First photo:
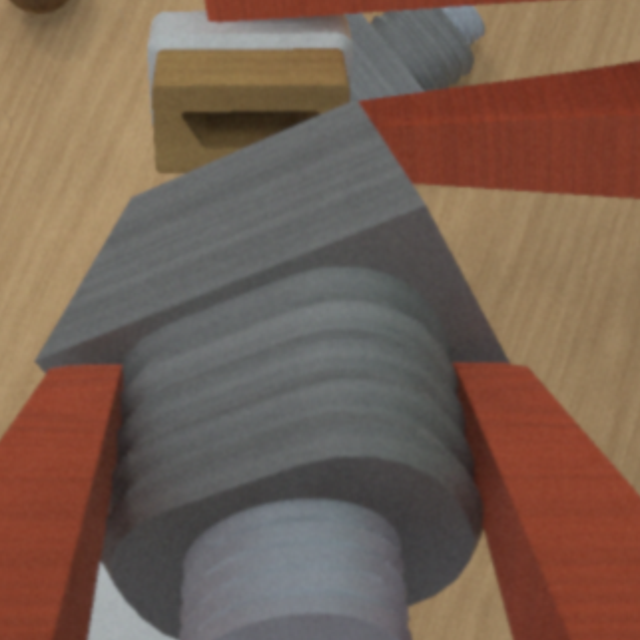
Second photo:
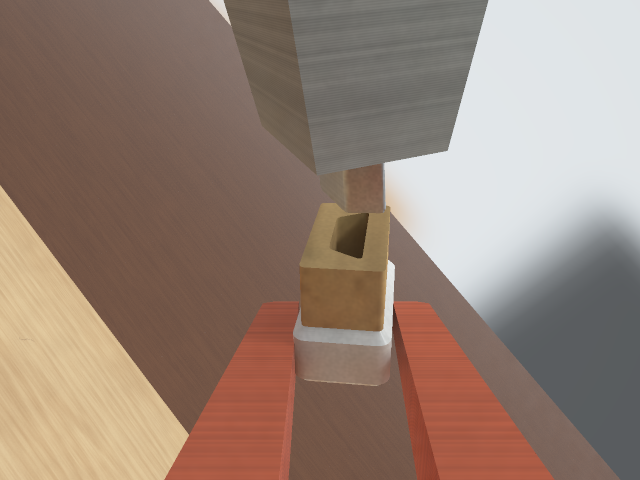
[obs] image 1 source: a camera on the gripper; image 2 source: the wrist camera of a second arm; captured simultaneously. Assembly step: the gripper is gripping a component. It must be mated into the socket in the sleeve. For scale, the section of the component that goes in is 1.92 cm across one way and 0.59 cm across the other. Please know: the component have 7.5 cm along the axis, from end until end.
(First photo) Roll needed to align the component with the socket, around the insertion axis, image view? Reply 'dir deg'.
cw 27.2
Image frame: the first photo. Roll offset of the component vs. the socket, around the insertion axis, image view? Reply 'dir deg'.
ccw 27.2
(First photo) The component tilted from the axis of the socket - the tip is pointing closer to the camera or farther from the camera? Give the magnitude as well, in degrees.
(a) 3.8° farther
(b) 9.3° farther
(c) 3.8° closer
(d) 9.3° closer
c
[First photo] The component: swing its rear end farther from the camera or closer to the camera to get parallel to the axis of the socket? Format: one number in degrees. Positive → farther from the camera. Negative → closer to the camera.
-3.8
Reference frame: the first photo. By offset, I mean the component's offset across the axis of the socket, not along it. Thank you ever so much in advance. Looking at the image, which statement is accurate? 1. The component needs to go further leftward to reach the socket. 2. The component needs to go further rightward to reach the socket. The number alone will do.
1
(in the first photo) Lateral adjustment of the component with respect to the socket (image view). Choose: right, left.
Left
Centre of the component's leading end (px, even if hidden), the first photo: (275, 160)
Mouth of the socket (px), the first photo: (250, 130)
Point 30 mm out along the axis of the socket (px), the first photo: (251, 252)
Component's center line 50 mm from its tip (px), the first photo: (286, 441)
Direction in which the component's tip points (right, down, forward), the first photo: [0.00, -0.60, 0.80]
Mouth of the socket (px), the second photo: (349, 232)
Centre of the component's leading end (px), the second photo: (347, 197)
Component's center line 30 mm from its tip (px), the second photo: (336, 13)
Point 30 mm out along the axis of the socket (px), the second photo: (351, 66)
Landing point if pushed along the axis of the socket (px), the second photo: (347, 240)
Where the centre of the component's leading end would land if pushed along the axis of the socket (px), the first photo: (274, 130)
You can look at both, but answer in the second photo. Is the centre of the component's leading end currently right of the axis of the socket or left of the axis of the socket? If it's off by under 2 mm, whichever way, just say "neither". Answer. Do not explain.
neither
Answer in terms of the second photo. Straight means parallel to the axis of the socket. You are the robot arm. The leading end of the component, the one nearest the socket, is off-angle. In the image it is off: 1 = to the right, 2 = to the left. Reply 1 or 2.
1
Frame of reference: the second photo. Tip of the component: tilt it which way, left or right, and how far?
3.8° to the left
